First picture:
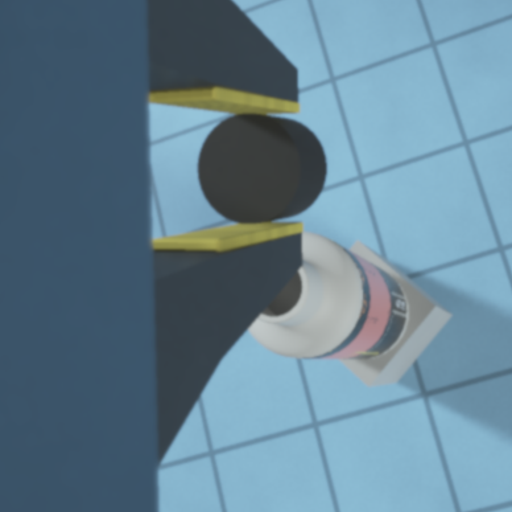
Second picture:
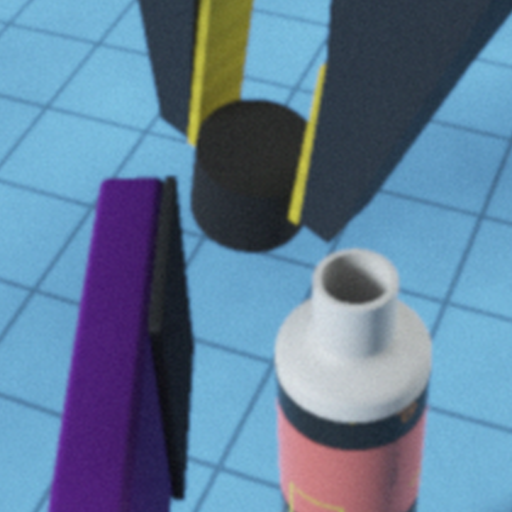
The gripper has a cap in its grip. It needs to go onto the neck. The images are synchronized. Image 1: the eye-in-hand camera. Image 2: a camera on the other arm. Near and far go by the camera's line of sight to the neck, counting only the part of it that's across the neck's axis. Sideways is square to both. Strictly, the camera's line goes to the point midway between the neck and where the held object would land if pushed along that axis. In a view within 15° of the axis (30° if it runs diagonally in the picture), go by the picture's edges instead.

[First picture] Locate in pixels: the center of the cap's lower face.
(279, 168)
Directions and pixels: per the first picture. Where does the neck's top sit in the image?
(274, 287)
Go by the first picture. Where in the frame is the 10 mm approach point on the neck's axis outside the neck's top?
(255, 281)
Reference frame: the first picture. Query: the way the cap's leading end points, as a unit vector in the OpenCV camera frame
[0.32, -0.01, 0.95]
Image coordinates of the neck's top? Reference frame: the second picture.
(355, 278)
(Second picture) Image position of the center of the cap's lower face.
(248, 204)
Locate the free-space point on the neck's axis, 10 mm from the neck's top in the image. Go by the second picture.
(356, 229)
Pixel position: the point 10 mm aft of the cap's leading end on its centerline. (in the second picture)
(255, 164)
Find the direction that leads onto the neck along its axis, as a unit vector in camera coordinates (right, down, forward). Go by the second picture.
[0.02, 0.73, 0.69]
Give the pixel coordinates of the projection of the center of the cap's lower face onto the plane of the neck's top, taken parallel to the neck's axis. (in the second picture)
(249, 215)
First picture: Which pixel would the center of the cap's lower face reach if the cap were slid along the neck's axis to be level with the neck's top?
(282, 170)
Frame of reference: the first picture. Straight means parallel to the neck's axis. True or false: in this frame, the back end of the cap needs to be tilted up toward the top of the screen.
True
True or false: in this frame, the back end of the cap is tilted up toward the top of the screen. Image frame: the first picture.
False
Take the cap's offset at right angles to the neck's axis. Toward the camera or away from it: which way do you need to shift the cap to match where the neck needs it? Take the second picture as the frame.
Toward
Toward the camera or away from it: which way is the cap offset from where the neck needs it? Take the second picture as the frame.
Away
